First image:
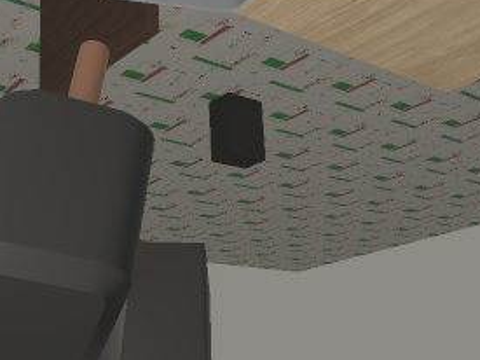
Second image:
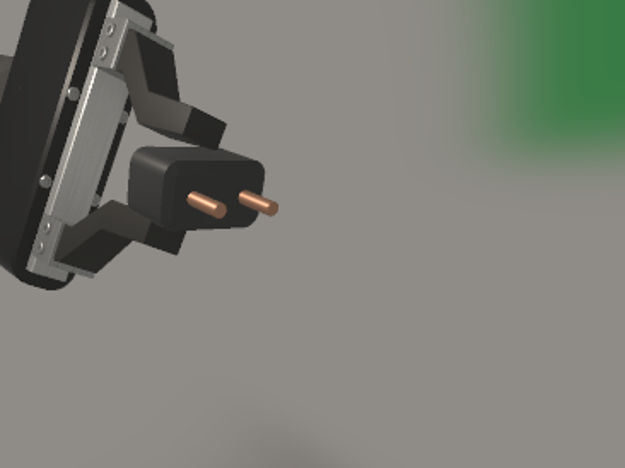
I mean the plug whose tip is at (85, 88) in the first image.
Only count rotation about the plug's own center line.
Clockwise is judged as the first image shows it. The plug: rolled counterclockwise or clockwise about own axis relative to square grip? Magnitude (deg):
Clockwise, 19.2 degrees
